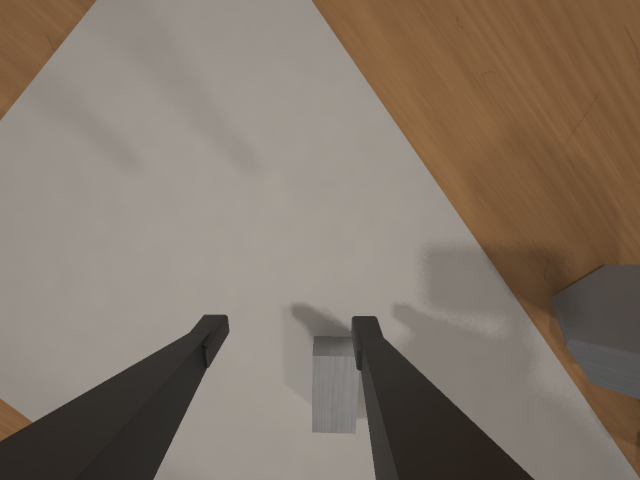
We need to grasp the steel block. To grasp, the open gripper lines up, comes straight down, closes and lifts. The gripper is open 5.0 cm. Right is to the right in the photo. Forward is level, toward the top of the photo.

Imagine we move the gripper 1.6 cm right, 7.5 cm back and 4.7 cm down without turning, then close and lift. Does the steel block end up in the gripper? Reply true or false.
true
